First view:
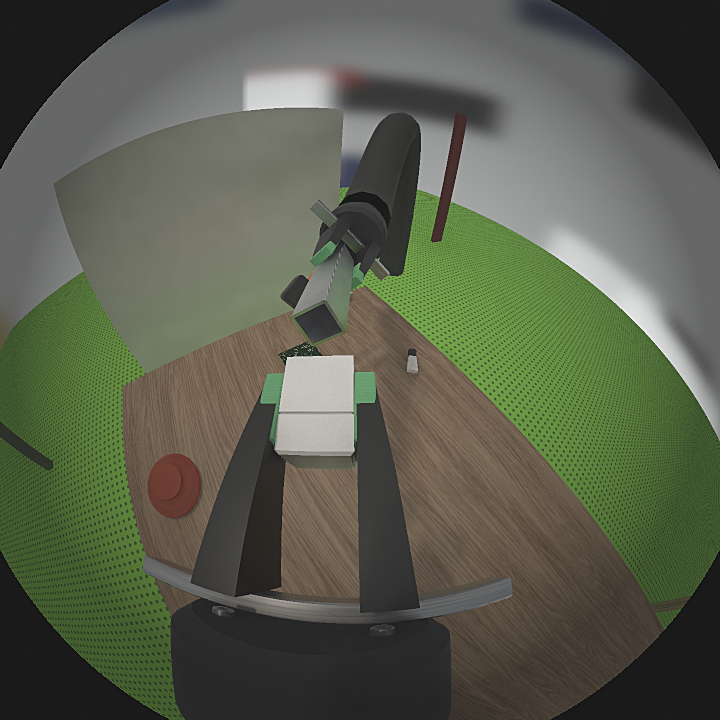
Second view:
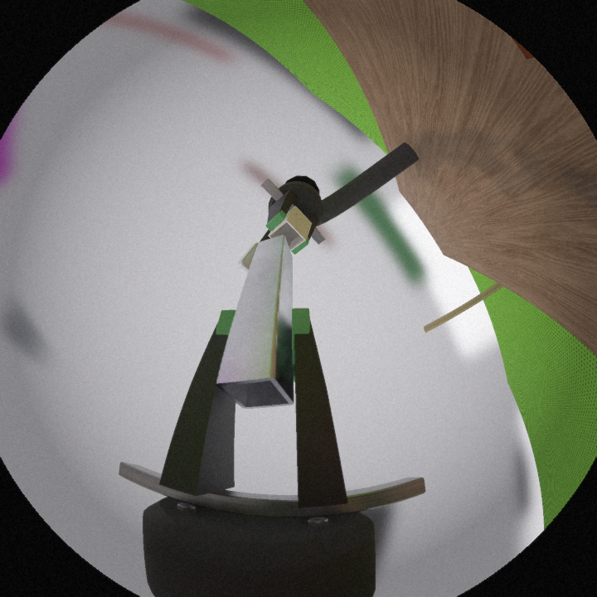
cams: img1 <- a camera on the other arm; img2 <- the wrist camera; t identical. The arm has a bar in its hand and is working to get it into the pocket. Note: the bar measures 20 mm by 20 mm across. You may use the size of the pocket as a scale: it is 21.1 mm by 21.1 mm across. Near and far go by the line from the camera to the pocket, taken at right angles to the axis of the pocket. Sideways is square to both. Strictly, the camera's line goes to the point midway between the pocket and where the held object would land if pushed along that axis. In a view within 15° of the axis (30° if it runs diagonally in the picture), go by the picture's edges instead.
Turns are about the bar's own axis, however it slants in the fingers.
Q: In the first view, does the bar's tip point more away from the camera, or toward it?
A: toward
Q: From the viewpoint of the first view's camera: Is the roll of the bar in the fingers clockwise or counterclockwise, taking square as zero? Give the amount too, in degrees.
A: clockwise, 15°
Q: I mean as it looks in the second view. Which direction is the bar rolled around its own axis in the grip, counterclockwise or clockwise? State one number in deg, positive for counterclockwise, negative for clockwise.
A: 15
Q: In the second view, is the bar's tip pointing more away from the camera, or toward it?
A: away
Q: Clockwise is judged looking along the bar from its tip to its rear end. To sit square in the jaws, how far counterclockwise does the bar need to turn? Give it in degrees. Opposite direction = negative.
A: 15
